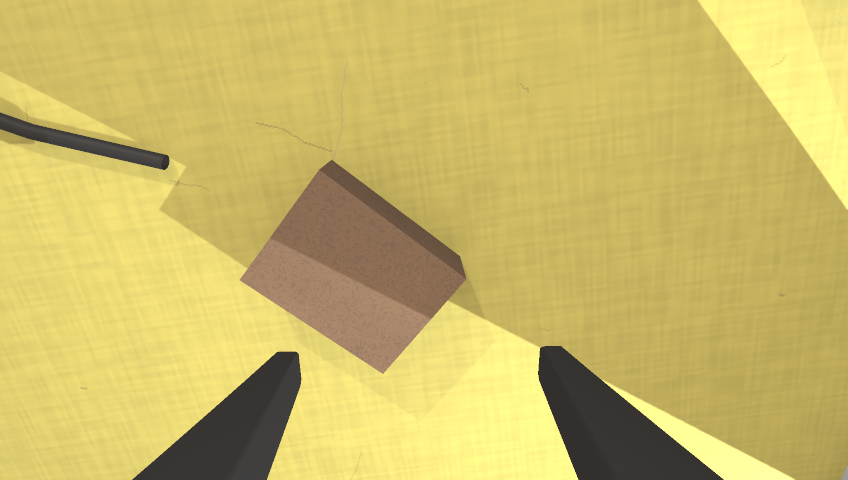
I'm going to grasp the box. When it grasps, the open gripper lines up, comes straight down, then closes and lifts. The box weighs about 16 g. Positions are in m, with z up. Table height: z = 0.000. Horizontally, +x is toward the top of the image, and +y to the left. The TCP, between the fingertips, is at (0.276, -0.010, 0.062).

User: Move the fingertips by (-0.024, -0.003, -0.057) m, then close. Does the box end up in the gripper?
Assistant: No.

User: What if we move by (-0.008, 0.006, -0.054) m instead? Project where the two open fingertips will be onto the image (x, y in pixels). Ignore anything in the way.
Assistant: (320, 302) and (485, 299)
